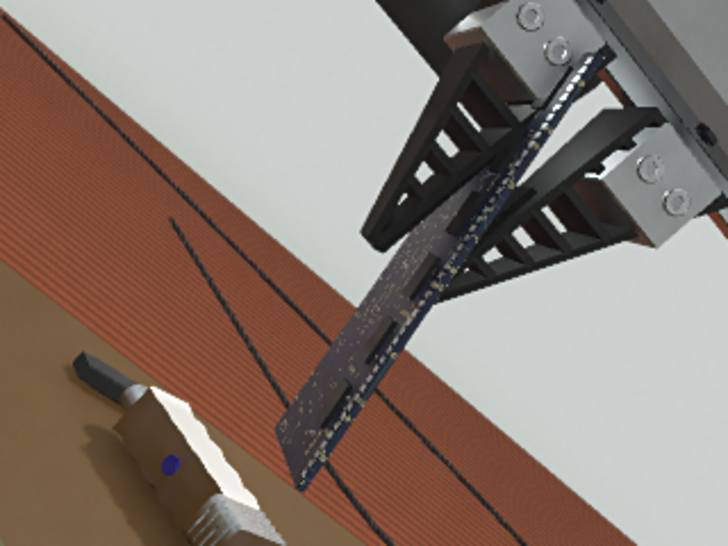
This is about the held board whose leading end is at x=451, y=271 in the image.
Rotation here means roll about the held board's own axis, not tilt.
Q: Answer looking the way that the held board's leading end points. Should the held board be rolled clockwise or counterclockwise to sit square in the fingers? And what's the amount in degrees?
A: 15 deg counterclockwise
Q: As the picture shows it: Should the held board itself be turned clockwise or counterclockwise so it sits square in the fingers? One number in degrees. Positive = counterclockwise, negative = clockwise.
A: -15
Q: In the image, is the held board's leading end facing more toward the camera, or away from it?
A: toward
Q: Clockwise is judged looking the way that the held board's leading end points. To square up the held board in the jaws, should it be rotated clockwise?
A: no
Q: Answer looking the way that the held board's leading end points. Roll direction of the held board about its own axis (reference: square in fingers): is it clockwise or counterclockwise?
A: clockwise
